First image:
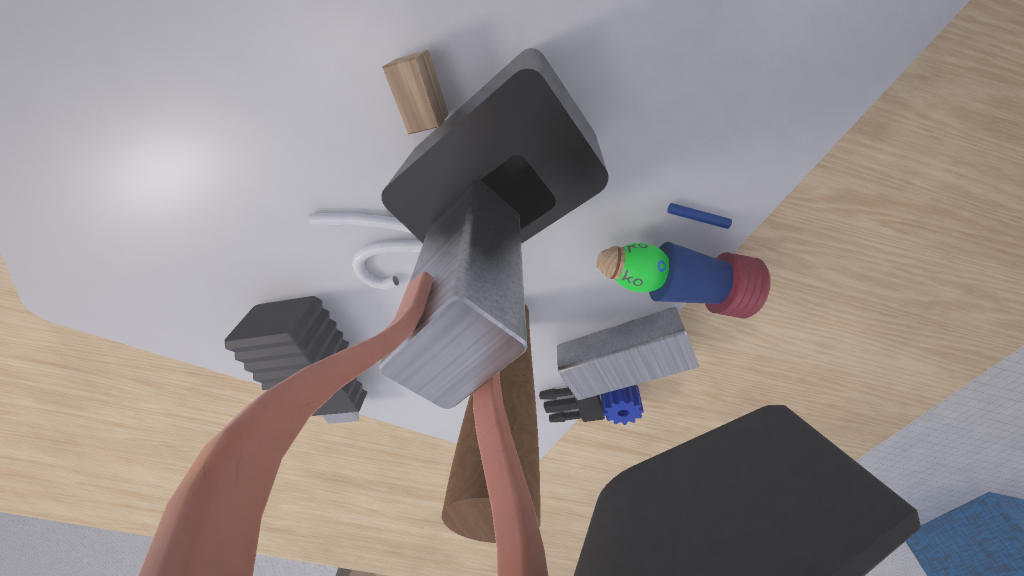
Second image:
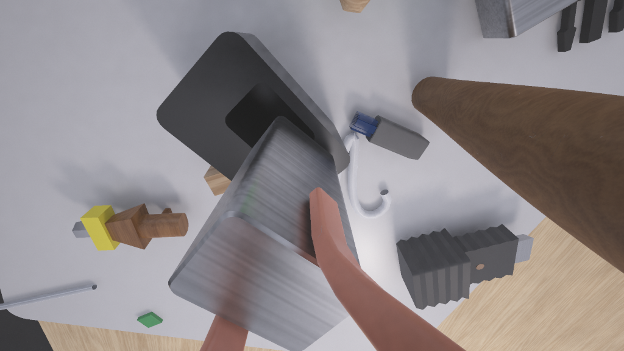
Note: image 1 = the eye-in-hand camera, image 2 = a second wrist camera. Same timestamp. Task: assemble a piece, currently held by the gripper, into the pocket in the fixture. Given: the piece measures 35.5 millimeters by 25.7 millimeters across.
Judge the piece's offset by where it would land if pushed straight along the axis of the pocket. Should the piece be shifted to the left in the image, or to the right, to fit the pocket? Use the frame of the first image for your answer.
It should be shifted to the right.
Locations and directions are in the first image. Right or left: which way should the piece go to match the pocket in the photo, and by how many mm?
Right, 10.8 mm
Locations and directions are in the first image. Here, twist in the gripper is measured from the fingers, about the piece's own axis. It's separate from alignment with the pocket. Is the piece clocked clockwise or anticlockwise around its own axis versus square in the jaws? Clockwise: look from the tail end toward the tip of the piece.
anticlockwise
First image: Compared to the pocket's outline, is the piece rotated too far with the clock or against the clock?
against
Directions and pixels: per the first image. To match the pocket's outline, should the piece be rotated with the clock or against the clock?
with
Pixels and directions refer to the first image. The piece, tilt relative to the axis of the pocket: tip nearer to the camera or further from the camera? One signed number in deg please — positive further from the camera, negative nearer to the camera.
4
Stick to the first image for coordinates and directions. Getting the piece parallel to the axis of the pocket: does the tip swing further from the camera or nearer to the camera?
nearer
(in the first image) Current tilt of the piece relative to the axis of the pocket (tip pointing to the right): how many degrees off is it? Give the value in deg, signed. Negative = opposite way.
-3
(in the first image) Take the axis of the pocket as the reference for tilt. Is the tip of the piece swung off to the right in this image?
No.
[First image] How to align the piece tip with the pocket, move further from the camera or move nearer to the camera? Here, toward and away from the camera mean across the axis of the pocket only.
nearer
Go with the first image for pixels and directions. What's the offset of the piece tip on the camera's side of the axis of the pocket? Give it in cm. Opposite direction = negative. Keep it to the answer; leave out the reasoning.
-1.23
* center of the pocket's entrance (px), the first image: [504, 203]
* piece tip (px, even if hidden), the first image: [473, 225]
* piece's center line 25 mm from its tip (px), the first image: [468, 253]
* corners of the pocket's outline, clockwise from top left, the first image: [449, 204], [518, 150], [560, 203], [491, 249]
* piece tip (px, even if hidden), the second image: [292, 155]
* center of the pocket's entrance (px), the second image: [271, 129]
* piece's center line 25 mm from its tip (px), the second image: [289, 176]
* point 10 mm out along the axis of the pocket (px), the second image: [269, 136]
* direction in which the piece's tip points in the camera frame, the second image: [-0.01, -0.42, 0.91]
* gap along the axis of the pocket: 0.22 cm
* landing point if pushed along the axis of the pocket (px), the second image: [292, 153]
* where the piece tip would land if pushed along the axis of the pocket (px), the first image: [473, 222]
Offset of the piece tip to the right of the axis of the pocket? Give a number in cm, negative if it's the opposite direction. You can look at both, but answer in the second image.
1.17
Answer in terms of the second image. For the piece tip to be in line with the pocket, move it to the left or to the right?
left
